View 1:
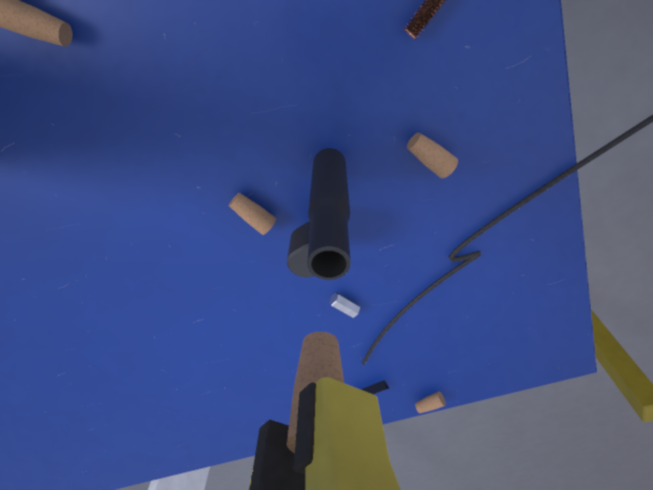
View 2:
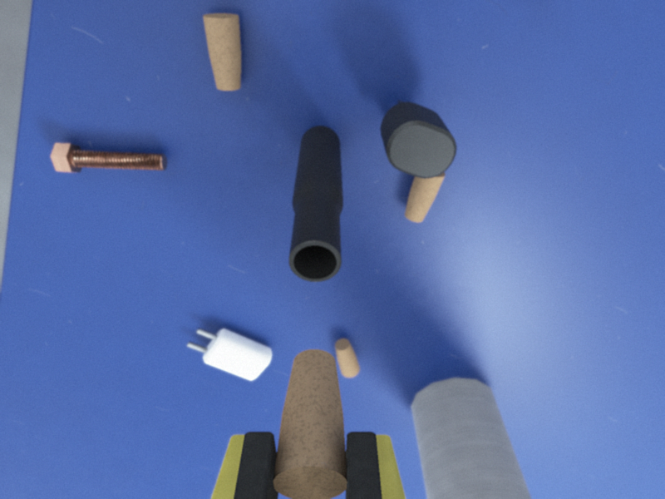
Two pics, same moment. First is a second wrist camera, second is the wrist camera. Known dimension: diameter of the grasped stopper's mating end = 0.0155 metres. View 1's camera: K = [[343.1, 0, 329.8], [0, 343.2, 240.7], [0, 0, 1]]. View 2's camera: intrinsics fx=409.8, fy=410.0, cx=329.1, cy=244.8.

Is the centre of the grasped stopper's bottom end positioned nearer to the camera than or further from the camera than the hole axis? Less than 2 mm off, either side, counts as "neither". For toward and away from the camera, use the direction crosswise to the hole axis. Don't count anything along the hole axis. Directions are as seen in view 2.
Further
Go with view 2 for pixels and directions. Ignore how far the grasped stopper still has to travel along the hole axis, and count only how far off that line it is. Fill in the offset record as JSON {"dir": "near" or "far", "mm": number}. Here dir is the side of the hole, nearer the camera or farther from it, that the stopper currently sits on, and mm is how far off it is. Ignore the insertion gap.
{"dir": "far", "mm": 3}
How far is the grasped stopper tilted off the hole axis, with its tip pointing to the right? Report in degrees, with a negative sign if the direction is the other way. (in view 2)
0
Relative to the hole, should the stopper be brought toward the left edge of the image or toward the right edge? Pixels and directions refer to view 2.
It should be brought toward the left edge.
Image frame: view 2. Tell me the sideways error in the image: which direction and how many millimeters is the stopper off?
Right, 1 mm
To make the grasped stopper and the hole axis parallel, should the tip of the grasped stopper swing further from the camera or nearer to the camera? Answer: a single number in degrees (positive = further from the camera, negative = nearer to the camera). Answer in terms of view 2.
0
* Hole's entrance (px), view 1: (328, 264)
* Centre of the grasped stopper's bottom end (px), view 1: (320, 343)
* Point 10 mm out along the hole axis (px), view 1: (328, 279)
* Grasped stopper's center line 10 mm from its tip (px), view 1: (319, 368)
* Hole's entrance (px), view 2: (315, 262)
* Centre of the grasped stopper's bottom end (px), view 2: (314, 363)
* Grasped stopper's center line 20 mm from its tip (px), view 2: (312, 429)
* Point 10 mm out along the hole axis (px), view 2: (314, 280)
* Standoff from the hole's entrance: 43 mm
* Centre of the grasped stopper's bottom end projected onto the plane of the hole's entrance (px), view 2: (318, 268)
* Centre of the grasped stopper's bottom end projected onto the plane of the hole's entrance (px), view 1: (322, 263)
